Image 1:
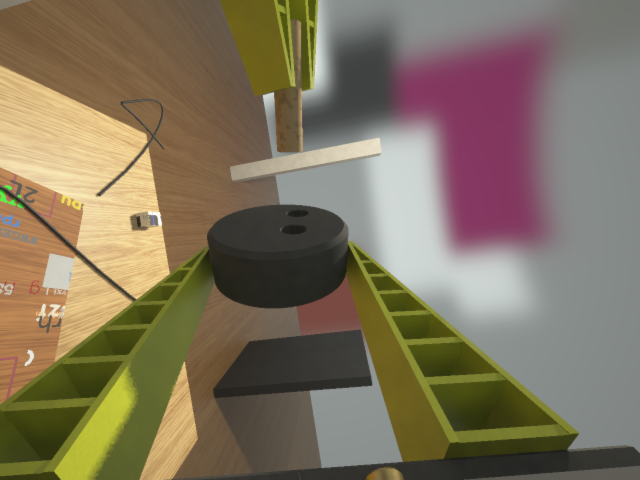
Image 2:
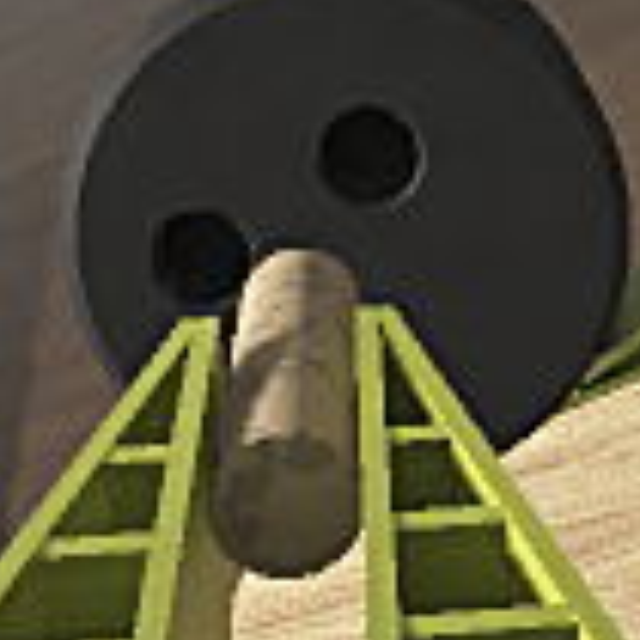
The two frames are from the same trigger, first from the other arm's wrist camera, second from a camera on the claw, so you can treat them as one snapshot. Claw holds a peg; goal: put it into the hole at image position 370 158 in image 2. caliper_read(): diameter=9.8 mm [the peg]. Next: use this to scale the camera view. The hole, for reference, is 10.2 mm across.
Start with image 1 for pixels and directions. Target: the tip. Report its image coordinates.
[289, 150]

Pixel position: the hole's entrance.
[293, 229]

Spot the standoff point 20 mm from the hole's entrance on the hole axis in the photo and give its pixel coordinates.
[292, 179]

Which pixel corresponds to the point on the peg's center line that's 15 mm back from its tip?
[288, 107]

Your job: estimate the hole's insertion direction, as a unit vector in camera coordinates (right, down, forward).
[0.01, 0.92, 0.39]

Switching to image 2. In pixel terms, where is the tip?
[301, 304]

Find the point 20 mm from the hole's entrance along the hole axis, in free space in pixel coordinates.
[366, 216]

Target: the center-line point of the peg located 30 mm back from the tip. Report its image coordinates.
[290, 448]

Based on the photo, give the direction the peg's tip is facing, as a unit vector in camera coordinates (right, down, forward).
[-0.09, -0.31, 0.95]

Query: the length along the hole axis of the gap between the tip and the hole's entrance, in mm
29.4 mm

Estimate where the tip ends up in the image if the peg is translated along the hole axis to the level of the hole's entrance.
[317, 204]

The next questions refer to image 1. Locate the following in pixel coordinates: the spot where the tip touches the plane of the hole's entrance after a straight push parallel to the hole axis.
[292, 222]

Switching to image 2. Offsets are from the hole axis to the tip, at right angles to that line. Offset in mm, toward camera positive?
-5.5 mm

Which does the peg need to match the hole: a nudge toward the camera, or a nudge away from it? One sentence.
It needs a nudge toward the camera.

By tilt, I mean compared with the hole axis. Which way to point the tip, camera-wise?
Toward the camera.

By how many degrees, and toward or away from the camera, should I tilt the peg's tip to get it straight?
2 degrees, toward the camera.

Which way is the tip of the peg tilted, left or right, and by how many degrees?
Left, 2 degrees

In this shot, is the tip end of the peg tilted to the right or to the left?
It's tilted to the left.
